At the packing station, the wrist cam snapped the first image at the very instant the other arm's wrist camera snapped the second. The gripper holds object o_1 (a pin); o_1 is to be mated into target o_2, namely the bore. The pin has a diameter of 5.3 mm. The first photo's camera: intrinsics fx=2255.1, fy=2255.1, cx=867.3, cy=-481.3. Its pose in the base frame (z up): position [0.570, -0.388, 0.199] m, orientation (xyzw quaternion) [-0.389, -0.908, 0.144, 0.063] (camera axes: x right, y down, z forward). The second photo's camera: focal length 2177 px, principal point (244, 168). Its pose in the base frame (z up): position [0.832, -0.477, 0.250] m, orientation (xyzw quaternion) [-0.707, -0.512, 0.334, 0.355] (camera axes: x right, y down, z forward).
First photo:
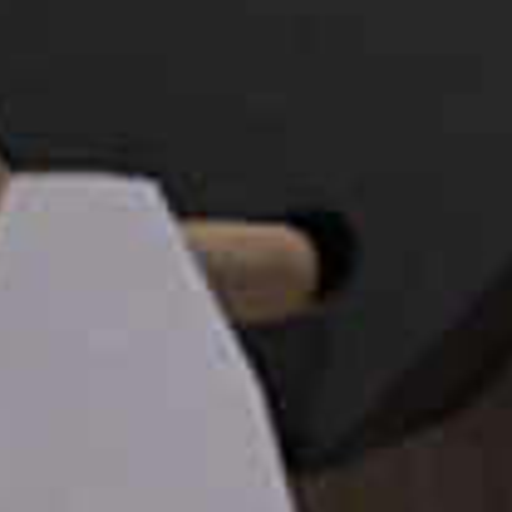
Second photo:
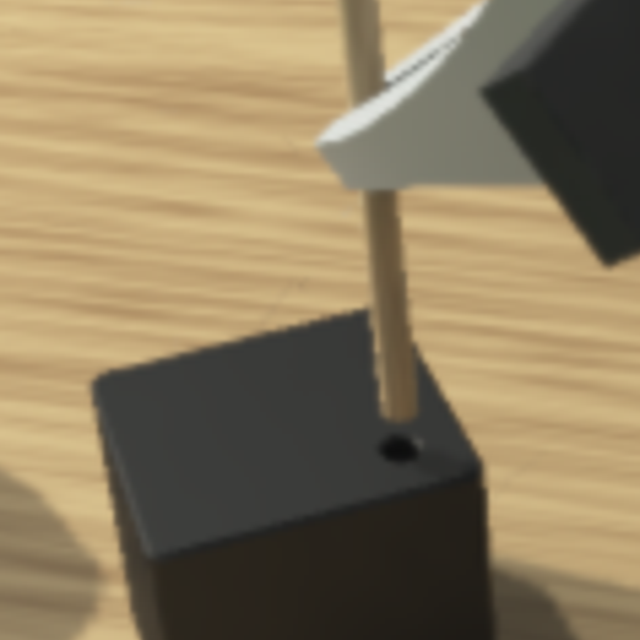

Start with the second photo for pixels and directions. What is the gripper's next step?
Shift the pin 0.7 mm to the far side. Then guide it straight in.
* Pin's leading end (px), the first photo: (271, 272)
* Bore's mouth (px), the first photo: (308, 258)
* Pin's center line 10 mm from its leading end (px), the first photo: (222, 274)
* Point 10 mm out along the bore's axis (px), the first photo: (268, 258)
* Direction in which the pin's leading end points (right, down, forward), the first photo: [0.02, 0.31, 0.95]
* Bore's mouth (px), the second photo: (400, 448)
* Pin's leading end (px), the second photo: (400, 409)
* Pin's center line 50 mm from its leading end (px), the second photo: (369, 112)
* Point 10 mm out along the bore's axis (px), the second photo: (395, 393)
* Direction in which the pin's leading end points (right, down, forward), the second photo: [0.12, 0.83, 0.54]
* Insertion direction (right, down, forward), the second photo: [0.11, 0.84, 0.52]
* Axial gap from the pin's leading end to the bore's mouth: 7.6 mm
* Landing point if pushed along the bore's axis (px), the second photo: (404, 451)
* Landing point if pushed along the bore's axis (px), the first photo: (301, 271)
